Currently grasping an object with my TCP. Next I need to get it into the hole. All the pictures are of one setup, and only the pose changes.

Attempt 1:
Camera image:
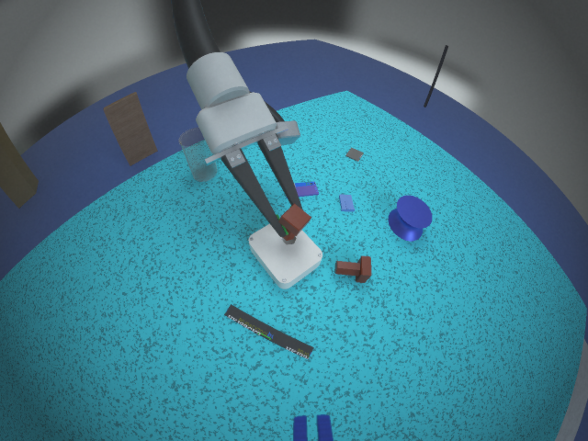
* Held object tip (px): (287,234)

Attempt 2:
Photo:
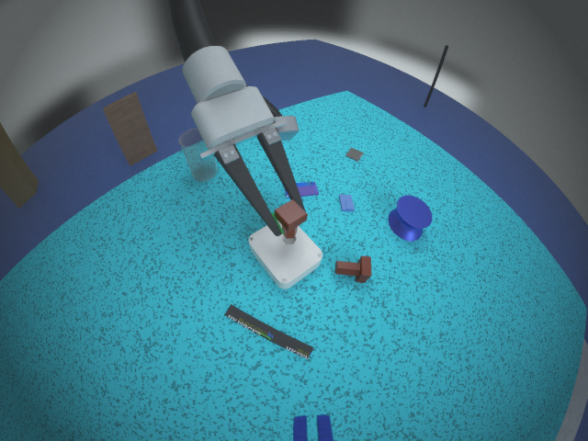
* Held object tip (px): (289,232)

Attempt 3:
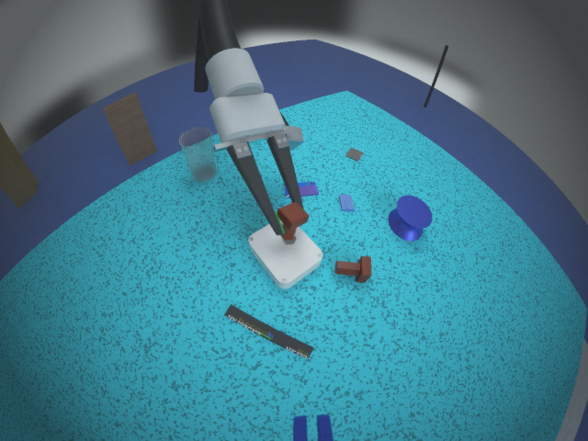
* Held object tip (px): (287,235)

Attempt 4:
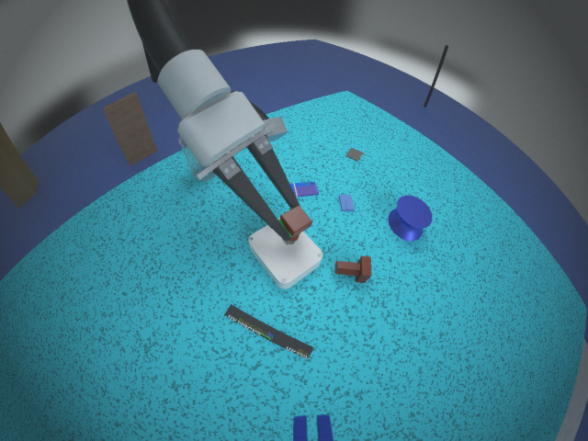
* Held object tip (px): (292,235)

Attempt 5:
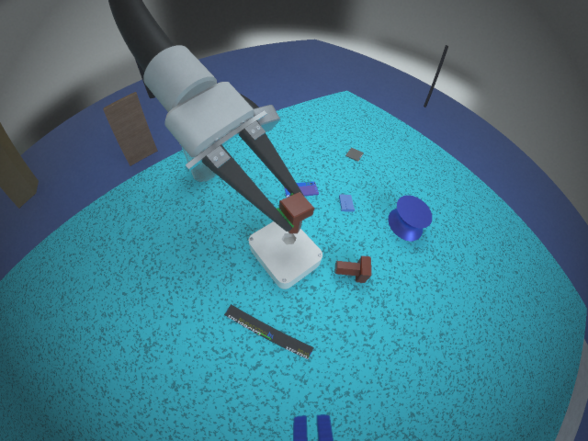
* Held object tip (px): (293,228)

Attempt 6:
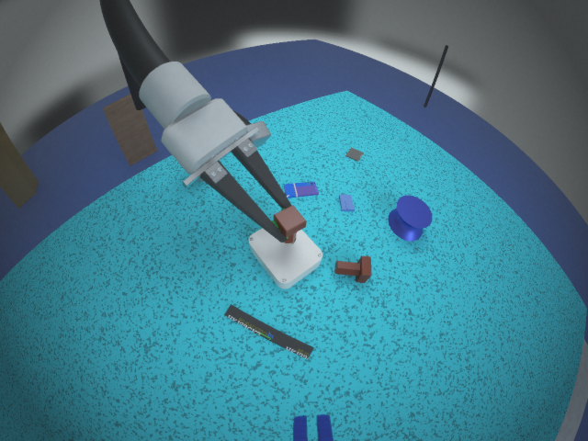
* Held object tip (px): (288,237)

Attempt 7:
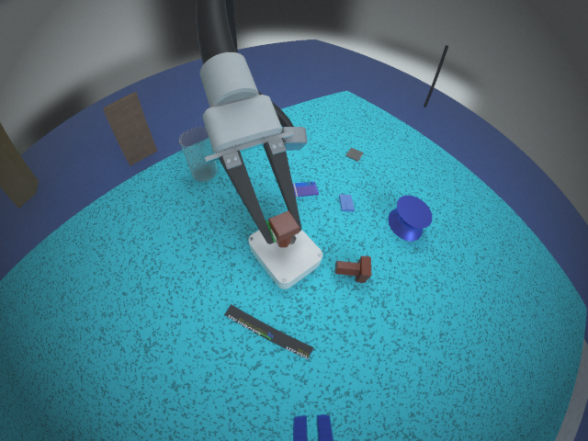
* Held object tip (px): (283,242)

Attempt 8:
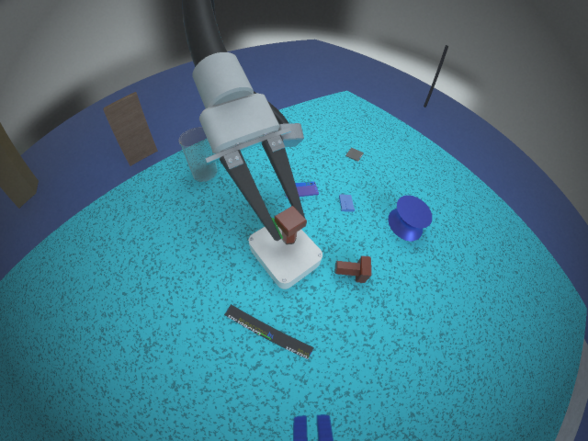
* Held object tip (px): (289,237)
